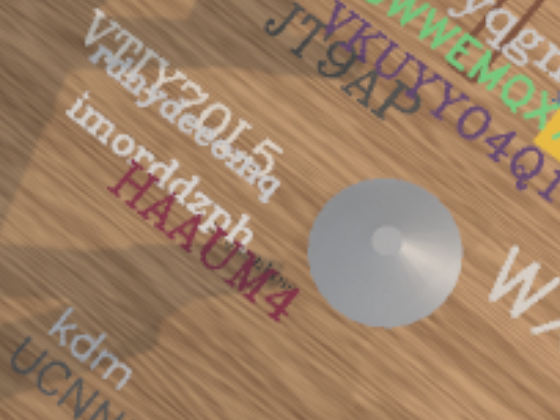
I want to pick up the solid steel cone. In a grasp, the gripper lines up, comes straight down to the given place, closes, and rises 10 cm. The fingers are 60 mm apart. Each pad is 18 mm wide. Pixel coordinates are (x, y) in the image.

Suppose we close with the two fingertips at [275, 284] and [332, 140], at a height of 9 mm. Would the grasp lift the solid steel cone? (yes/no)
no
